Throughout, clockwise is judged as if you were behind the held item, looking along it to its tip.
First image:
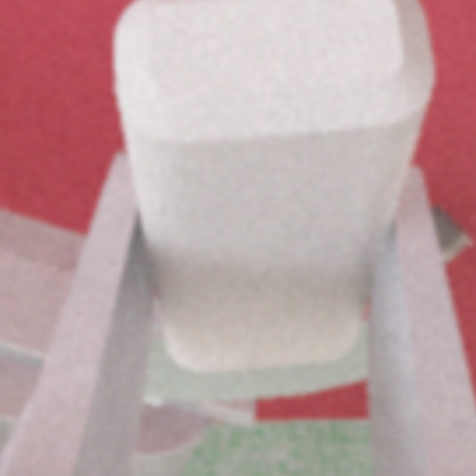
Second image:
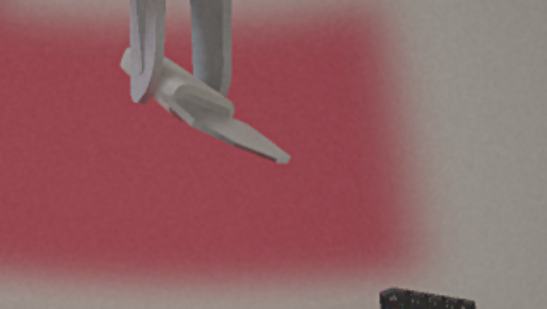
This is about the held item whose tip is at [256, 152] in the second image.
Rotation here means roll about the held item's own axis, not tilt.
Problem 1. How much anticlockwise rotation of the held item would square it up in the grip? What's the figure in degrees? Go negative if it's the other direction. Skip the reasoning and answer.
-8
